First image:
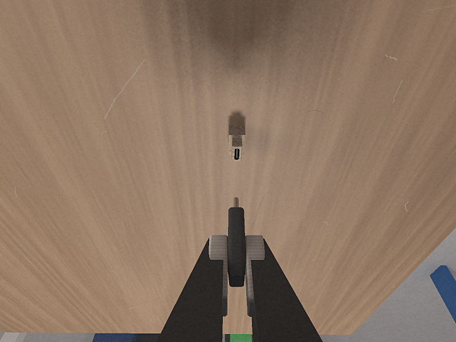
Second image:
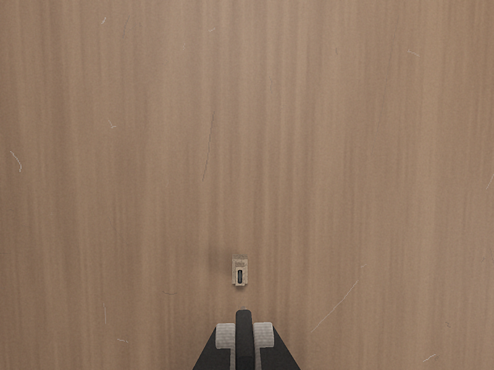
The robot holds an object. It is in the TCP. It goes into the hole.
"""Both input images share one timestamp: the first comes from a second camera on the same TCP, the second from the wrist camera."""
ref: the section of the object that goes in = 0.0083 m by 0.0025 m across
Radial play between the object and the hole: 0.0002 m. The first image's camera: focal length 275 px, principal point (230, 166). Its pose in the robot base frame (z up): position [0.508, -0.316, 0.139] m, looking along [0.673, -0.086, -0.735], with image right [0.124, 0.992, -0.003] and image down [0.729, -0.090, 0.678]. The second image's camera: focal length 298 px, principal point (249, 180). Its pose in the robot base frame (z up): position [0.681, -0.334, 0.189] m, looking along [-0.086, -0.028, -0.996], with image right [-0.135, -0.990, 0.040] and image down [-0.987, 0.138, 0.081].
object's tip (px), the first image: (235, 202)
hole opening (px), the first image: (236, 154)
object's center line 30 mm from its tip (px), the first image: (236, 263)
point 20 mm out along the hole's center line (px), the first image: (237, 178)
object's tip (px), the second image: (243, 314)
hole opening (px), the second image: (239, 276)
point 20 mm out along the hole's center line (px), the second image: (240, 292)
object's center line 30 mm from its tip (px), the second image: (245, 355)
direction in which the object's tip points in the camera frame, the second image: [-0.04, -0.06, 1.00]
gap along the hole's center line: 37.9 mm
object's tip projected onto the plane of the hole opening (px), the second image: (241, 280)
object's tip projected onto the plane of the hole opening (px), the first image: (234, 151)
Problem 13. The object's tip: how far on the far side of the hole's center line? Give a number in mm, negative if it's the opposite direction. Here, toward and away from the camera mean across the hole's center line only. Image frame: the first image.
-2.4
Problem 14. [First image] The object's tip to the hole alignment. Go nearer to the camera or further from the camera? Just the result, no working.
further
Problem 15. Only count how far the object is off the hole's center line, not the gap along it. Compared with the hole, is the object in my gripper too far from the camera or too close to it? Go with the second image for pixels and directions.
It's too far from the camera.
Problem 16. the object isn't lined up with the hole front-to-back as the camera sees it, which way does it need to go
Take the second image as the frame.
forward, toward the camera
